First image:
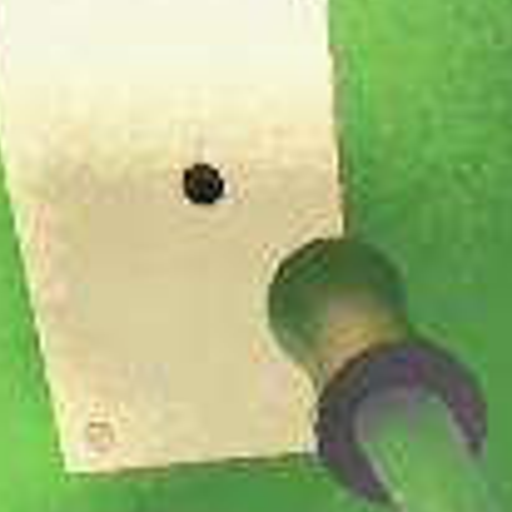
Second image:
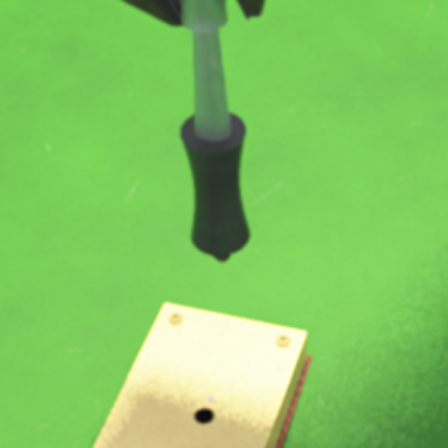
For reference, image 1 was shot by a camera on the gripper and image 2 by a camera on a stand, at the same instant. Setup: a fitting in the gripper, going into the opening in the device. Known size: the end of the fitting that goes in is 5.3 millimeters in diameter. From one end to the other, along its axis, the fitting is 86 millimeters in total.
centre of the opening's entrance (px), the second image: (204,415)
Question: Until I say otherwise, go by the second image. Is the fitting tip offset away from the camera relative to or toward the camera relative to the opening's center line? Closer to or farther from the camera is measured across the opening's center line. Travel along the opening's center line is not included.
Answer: toward
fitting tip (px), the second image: (222,258)
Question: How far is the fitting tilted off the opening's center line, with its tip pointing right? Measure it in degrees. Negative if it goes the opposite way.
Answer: -1
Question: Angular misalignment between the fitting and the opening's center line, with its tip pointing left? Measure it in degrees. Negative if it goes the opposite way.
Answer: 1
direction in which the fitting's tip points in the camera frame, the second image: [0.04, 0.66, 0.75]
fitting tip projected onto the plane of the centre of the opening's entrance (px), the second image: (237,421)
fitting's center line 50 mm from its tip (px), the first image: (437,488)
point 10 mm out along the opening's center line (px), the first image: (206,197)
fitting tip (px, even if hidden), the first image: (324,285)
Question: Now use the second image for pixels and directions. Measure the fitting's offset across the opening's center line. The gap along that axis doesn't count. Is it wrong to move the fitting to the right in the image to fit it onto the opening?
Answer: Yes
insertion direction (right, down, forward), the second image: [0.05, 0.70, 0.71]
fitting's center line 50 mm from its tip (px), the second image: (209,84)
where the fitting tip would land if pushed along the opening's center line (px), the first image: (269,177)
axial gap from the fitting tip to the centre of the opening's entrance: 62.9 mm
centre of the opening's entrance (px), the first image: (202,184)
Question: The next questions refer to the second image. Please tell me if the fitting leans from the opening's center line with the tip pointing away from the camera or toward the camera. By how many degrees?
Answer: away, 3°
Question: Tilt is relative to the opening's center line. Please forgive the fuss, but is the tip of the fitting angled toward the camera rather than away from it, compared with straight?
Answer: No
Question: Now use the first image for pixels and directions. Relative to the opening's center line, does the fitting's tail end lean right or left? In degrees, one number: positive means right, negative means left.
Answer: 2
